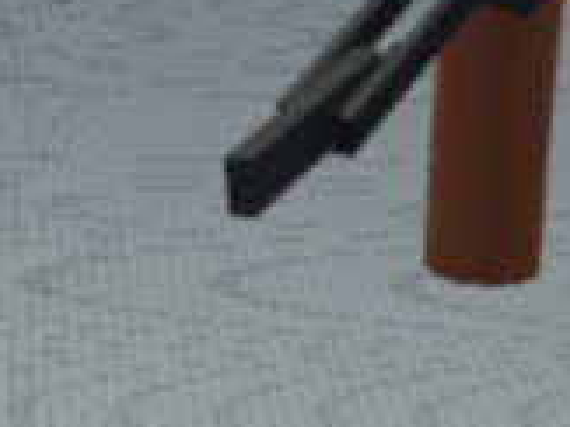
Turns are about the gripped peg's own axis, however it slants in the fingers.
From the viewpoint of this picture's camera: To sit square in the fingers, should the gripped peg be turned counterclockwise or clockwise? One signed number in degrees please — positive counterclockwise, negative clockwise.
-6.6

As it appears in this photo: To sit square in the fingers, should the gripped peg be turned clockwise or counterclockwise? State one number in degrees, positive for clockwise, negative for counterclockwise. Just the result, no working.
+6.6

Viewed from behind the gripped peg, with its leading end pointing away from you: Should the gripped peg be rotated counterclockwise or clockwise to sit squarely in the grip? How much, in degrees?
6.6° counterclockwise
